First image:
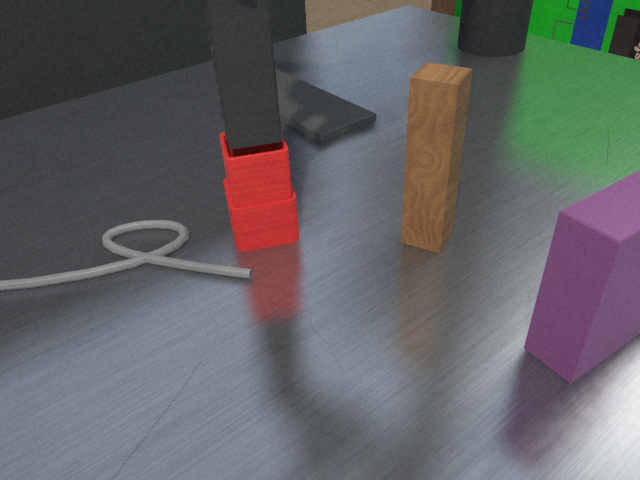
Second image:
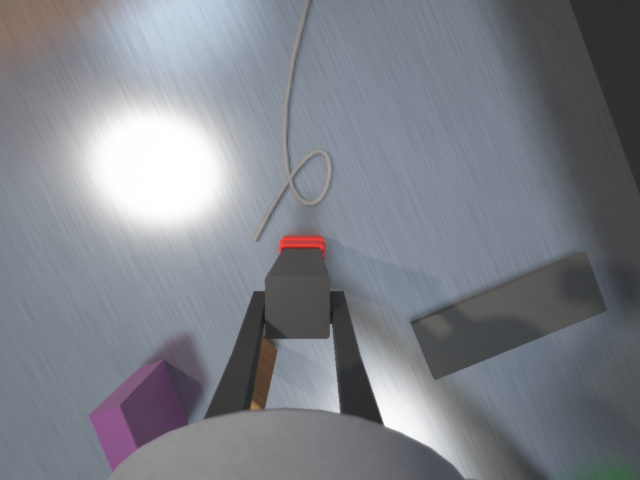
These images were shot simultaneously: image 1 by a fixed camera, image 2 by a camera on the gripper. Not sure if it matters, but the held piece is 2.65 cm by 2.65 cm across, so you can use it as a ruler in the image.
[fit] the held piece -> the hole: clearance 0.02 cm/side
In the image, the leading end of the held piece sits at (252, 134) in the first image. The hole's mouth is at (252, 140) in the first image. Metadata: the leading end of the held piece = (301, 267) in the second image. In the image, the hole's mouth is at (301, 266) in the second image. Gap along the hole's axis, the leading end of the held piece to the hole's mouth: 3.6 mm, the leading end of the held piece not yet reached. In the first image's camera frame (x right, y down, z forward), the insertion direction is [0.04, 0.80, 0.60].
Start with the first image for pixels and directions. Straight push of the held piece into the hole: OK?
Yes. It's lined up and straight, so push it straight in.
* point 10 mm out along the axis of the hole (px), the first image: (250, 122)
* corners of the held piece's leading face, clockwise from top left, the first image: (223, 127), (272, 120), (282, 141), (229, 149)
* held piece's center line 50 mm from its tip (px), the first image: (238, 33)
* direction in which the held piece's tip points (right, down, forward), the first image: [0.05, 0.80, 0.60]
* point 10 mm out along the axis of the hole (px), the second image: (301, 269)
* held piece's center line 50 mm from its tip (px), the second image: (300, 283)
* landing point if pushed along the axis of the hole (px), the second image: (301, 266)
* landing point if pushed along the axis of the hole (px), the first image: (252, 140)
